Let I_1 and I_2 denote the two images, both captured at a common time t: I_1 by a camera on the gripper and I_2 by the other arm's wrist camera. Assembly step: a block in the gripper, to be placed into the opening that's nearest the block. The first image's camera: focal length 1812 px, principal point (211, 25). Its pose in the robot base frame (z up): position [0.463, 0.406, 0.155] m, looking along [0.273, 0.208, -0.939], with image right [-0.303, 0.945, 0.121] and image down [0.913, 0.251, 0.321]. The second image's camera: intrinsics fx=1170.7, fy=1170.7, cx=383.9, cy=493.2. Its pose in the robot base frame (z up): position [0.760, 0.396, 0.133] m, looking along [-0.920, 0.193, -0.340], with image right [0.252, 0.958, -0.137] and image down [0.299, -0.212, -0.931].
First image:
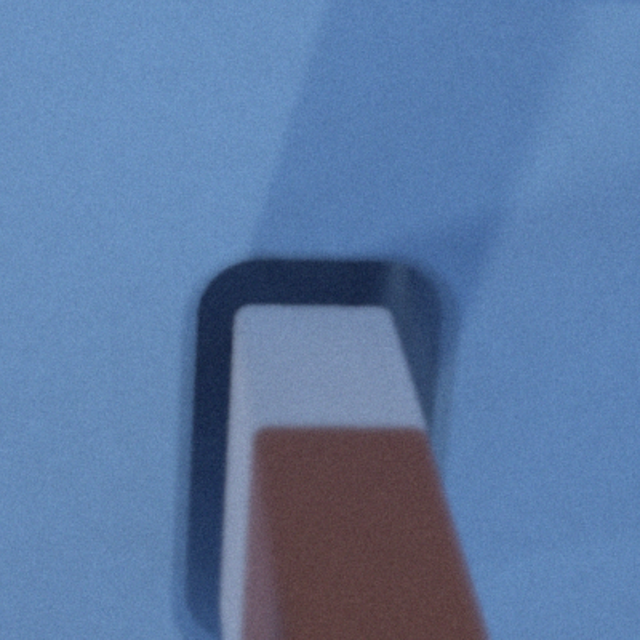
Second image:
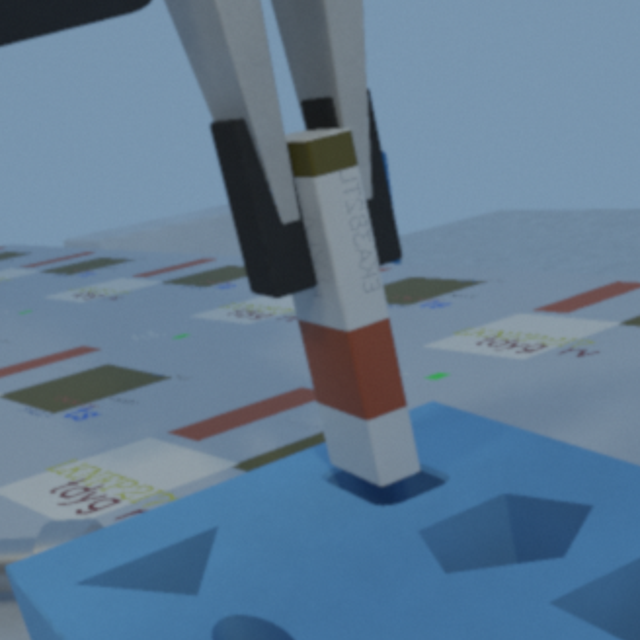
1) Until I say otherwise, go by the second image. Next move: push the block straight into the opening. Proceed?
Yes. It's lined up and straight, so guide it straight in.
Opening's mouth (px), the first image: (312, 466)
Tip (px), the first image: (303, 464)
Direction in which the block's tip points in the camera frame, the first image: [-0.05, -0.32, 0.95]
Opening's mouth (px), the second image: (383, 477)
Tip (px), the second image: (374, 467)
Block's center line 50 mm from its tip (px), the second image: (325, 243)
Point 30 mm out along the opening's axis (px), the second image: (355, 347)
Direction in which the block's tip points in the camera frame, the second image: [0.20, 0.91, 0.37]
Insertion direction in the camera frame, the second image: [0.20, 0.91, 0.37]
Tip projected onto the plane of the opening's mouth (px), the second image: (376, 476)
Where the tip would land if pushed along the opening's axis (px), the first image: (300, 446)

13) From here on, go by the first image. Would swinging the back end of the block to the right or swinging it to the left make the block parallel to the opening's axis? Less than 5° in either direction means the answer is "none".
none

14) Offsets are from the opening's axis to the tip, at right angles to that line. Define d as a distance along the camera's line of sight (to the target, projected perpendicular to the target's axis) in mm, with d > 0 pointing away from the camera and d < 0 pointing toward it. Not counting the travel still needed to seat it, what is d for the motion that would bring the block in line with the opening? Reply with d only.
1.7
